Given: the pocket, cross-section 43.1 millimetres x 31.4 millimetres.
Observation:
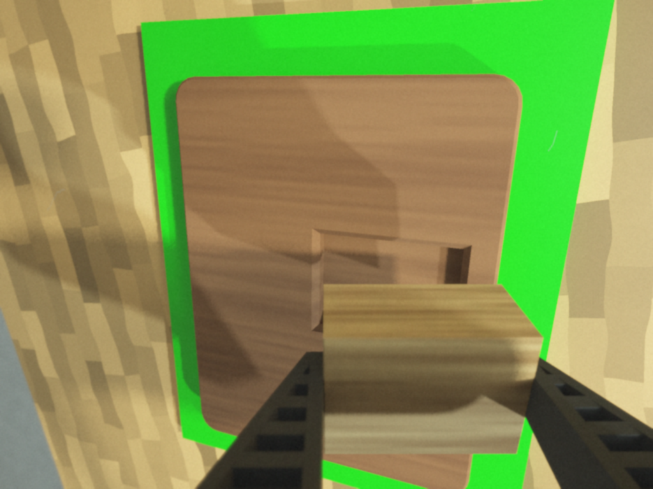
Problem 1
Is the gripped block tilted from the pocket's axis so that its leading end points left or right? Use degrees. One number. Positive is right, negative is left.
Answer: -19.5

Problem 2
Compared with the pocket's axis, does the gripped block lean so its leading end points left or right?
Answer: left
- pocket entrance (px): [384, 291]
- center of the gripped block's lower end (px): [407, 336]
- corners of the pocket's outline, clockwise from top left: [318, 235], [463, 251], [452, 350], [317, 326]
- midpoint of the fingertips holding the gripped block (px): [417, 367]
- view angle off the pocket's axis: 25.1°
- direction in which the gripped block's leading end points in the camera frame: [0.00, -0.39, 0.92]

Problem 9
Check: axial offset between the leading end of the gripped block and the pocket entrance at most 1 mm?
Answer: no
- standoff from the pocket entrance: 23.7 mm
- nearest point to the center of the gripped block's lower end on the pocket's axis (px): [365, 326]
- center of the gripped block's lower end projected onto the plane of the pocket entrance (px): [419, 299]
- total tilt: 19.5°
